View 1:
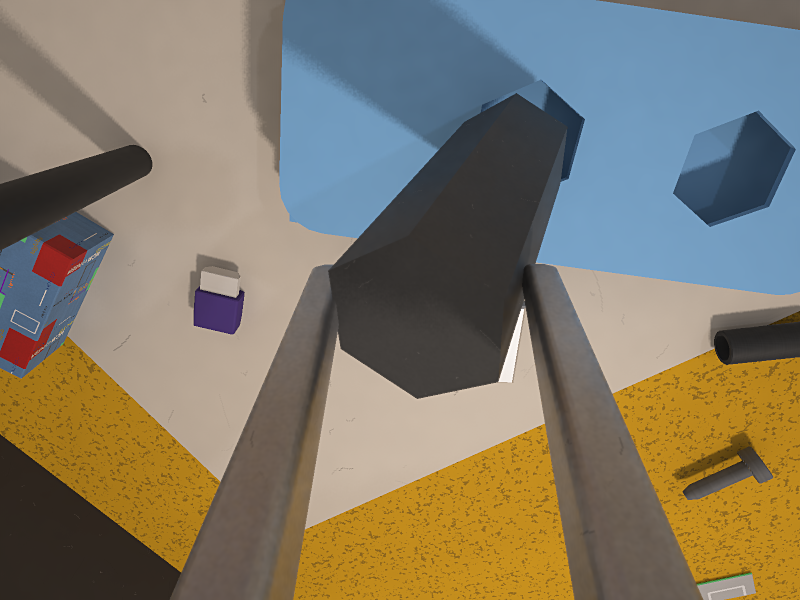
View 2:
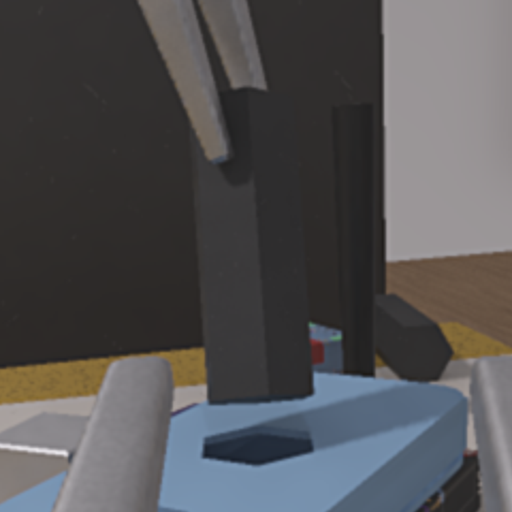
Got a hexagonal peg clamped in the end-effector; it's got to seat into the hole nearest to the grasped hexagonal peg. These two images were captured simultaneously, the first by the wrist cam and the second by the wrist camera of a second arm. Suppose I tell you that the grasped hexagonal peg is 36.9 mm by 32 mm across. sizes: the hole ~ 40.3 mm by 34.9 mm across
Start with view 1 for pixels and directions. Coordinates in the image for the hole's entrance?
(526,142)

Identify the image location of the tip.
(512,153)

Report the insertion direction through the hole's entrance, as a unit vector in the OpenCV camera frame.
[0.04, -0.45, 0.89]

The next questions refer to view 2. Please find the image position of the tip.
(260,399)

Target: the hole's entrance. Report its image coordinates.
(257,444)

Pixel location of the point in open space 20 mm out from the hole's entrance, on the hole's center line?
(254,383)

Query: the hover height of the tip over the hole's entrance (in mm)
13 mm

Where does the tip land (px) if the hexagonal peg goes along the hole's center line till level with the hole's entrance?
(262,437)

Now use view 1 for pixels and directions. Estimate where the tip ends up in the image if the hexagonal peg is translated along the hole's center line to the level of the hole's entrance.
(506,146)

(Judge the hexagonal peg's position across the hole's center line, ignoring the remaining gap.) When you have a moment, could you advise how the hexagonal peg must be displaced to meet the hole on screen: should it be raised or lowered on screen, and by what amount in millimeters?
Raised, 1 mm

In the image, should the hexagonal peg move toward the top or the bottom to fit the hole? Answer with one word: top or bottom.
top

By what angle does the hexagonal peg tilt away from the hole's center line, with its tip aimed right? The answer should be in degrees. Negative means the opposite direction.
+18

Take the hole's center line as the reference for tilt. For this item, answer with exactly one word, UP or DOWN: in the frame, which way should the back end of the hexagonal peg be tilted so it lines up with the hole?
UP

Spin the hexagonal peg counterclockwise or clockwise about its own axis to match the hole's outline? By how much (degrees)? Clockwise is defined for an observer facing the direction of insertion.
clockwise, 9°

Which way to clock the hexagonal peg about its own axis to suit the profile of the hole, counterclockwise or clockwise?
clockwise
